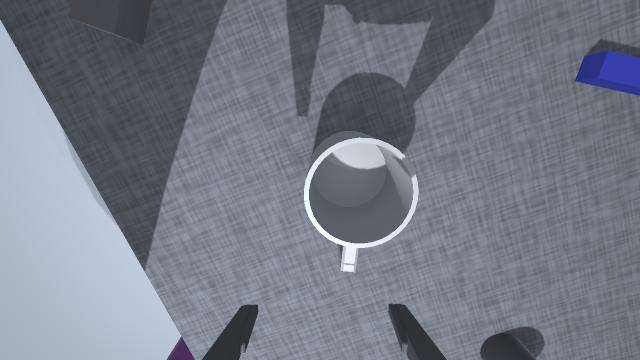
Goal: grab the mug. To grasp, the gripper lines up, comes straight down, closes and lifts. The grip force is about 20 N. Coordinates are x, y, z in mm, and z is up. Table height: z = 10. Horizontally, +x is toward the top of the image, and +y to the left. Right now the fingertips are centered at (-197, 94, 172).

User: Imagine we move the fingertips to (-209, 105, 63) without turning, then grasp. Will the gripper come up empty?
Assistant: Yes
